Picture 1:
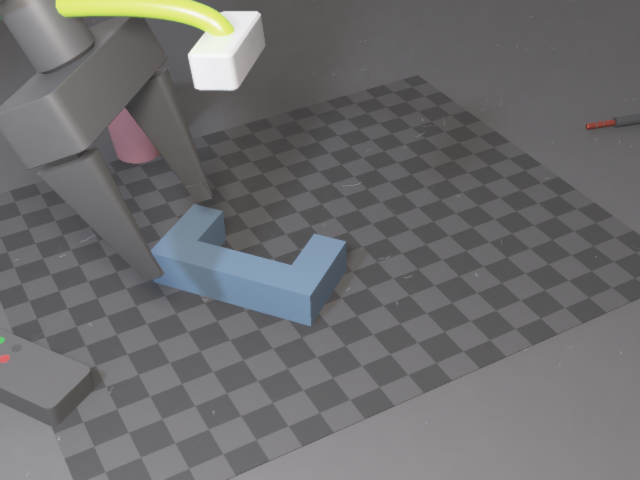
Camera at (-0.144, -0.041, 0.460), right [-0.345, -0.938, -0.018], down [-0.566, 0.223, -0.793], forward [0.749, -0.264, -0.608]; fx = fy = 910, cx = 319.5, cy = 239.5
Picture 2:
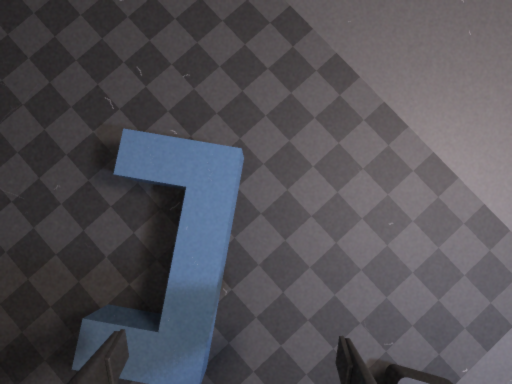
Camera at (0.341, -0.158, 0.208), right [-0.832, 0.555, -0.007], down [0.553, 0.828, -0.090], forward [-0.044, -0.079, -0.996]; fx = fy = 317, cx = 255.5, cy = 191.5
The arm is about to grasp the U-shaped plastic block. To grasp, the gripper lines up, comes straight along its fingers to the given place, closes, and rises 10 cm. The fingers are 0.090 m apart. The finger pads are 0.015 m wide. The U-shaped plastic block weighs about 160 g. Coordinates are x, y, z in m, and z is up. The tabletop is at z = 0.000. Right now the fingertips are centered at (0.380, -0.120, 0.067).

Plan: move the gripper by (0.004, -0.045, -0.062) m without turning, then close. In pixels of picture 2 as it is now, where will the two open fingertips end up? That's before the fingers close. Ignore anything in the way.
(125, 247) and (266, 251)

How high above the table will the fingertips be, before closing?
0.005 m

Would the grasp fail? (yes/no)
no
